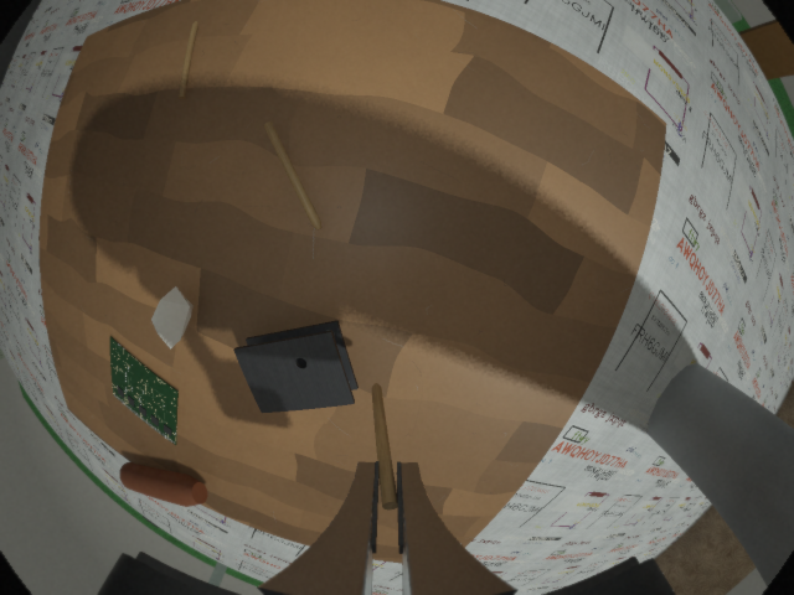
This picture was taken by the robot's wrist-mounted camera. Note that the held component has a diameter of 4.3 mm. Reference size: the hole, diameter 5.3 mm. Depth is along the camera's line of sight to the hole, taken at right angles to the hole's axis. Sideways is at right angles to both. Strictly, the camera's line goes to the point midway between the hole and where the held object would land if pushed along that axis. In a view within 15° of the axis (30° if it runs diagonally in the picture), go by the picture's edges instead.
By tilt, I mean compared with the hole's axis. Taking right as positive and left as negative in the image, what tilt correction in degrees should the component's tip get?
8°
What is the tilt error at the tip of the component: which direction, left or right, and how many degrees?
Left, 8°
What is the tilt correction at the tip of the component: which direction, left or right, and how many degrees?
Right, 8°
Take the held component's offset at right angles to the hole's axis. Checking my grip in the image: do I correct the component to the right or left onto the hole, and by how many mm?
Left, 34.2 mm
